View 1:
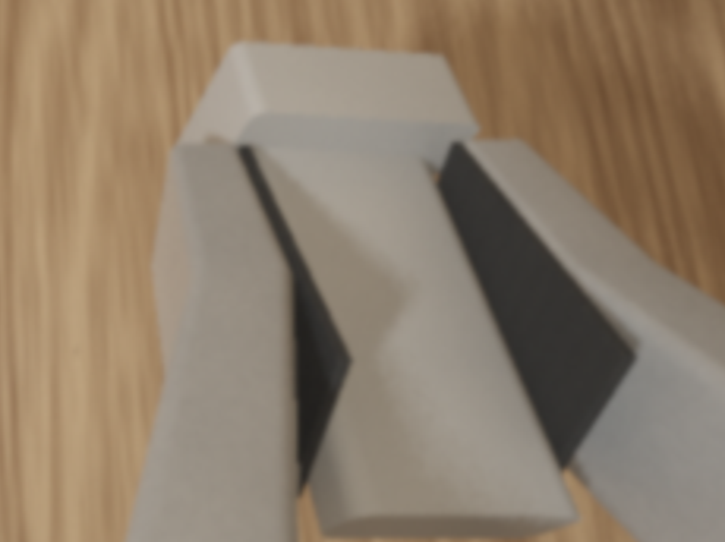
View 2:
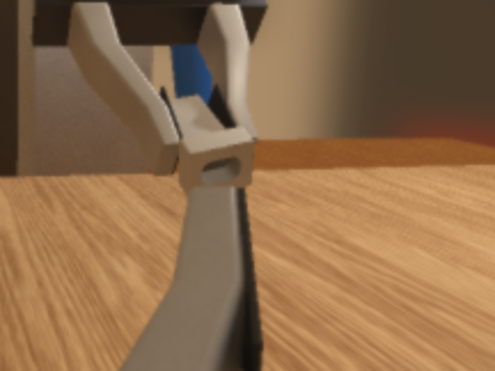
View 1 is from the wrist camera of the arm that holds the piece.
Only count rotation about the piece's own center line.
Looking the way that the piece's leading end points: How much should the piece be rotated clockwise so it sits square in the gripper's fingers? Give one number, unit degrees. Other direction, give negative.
-8
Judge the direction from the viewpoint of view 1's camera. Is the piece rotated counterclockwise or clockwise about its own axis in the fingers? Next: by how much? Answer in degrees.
8° clockwise
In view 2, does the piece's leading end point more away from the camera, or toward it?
toward
